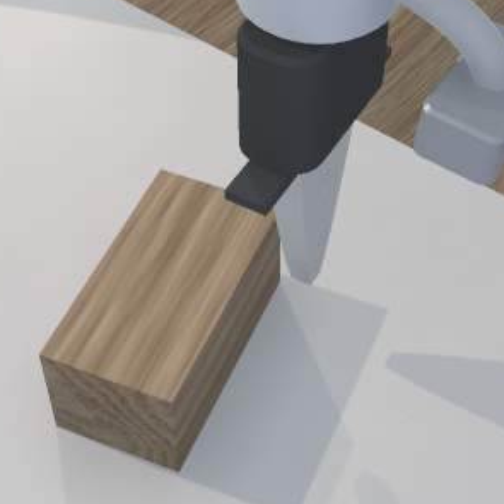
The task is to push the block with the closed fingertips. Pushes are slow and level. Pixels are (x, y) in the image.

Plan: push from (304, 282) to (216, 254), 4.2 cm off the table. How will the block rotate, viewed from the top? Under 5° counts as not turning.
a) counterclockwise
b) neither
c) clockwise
a
